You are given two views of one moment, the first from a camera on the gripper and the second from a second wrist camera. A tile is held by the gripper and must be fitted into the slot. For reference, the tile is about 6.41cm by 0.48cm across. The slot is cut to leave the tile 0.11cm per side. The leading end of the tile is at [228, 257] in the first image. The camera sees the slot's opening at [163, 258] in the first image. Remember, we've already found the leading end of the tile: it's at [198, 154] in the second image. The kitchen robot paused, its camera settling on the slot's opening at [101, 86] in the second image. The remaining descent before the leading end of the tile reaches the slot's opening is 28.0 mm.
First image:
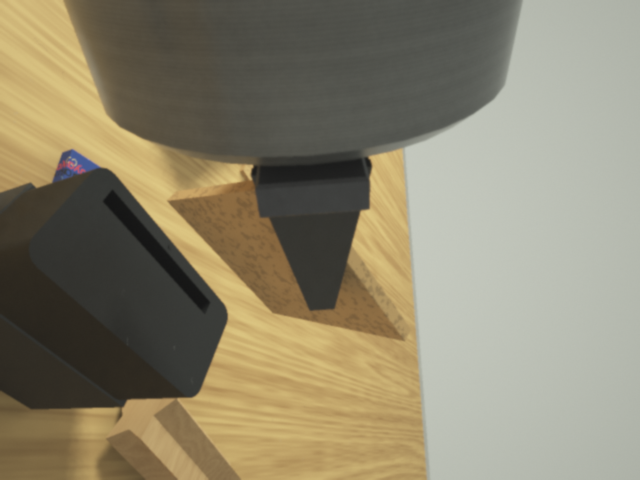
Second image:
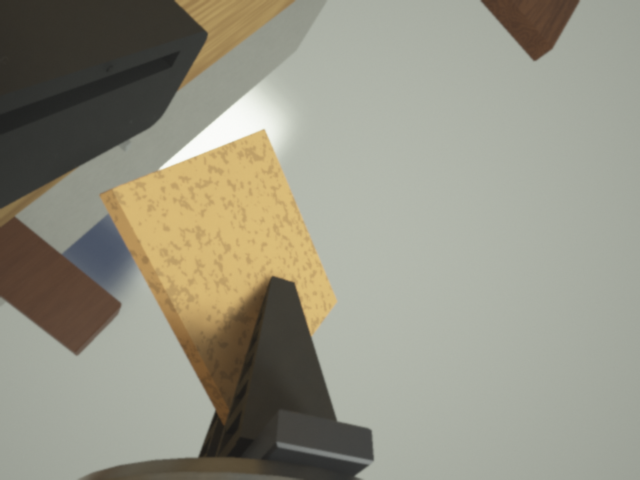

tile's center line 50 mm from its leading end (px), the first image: [317, 264]
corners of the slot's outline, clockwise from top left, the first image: [112, 189], [210, 302], [204, 314], [102, 201]
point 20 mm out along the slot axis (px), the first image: [203, 250]
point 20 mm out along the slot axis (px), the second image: [162, 142]
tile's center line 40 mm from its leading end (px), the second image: [257, 280]
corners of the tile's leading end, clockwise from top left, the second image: [98, 194], [111, 188], [264, 128], [253, 132]
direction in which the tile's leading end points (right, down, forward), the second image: [-0.37, -0.89, -0.26]
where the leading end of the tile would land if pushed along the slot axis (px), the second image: [117, 80]
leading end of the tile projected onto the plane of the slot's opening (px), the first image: [172, 267]
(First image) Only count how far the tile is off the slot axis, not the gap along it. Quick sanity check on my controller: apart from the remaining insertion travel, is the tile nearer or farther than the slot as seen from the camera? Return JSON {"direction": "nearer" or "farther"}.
{"direction": "farther"}
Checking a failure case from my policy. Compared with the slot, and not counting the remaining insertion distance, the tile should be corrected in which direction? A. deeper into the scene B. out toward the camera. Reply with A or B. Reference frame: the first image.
B
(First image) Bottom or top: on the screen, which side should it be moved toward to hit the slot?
top
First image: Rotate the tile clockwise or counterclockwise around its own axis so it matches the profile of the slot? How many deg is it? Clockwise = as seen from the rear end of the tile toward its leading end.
0°
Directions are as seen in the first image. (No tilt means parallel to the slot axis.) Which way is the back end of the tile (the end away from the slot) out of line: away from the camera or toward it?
Toward it
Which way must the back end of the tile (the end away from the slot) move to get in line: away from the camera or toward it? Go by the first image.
Away from the camera
